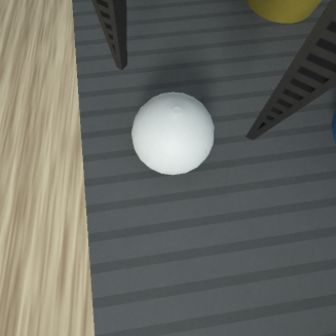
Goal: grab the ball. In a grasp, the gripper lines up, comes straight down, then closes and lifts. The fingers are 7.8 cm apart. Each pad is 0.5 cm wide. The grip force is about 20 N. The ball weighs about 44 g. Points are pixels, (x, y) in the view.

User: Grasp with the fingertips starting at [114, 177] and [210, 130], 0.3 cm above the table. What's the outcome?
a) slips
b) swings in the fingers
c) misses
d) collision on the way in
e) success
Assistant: e
